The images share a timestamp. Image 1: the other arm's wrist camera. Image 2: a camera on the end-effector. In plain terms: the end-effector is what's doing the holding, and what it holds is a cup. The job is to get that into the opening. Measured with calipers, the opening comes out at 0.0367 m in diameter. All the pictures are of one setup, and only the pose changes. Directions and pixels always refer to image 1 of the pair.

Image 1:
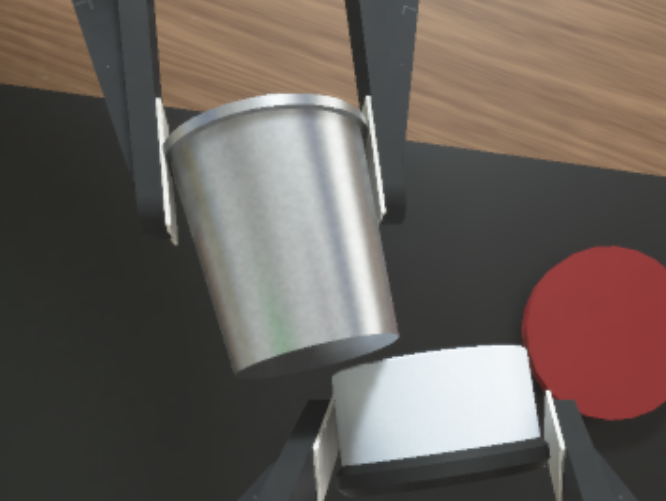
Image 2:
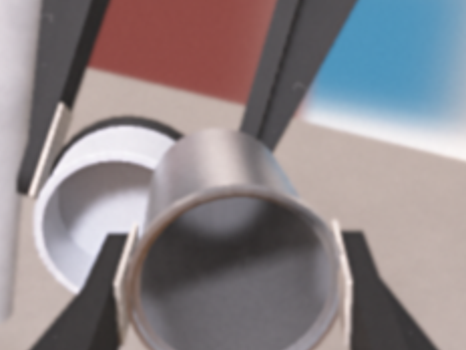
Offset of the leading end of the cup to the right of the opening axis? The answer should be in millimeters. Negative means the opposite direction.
-21.2
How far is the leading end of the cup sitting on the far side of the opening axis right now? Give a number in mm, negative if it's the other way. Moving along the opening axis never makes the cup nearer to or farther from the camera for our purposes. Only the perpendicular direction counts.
-14.8
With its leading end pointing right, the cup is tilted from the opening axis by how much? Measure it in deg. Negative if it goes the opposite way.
7
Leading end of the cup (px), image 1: (318, 357)
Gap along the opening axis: 2.3 mm

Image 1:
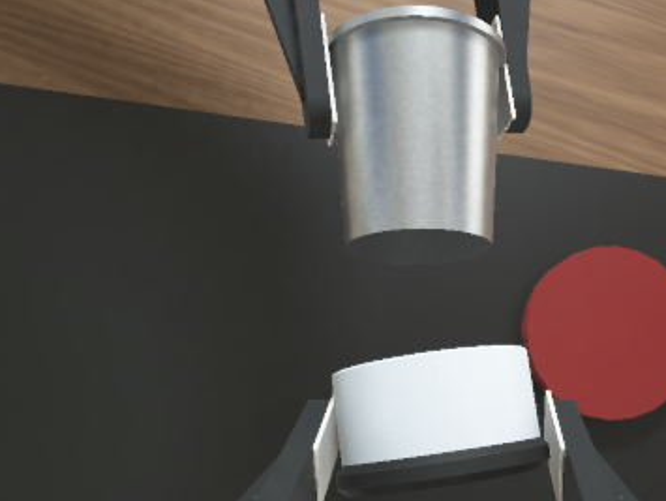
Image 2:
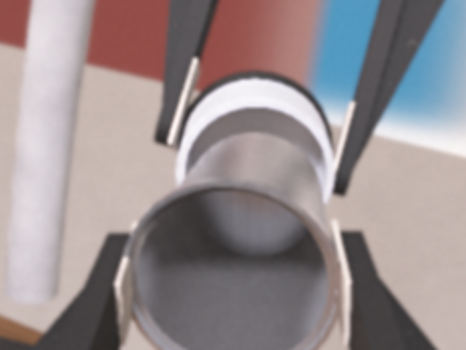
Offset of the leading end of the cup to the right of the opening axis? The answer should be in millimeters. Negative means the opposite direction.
1.2
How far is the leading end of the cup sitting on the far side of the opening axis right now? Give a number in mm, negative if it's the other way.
-3.8
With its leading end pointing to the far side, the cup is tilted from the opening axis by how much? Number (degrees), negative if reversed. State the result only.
0
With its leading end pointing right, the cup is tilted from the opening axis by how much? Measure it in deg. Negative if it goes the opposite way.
-7
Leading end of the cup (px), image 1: (419, 248)
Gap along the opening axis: 23.6 mm

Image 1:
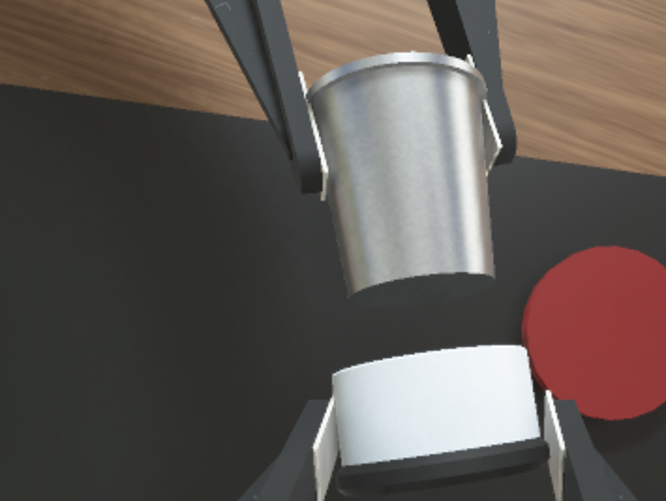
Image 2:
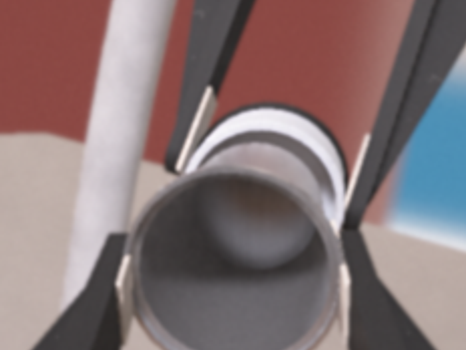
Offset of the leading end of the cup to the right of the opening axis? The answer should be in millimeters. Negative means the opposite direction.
0.6
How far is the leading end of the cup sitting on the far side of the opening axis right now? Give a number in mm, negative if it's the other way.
-2.6
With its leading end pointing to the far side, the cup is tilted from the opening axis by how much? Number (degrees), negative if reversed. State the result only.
0
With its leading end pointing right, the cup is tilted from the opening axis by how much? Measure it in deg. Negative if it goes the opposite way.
0
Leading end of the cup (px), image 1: (422, 291)
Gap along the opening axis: 14.8 mm
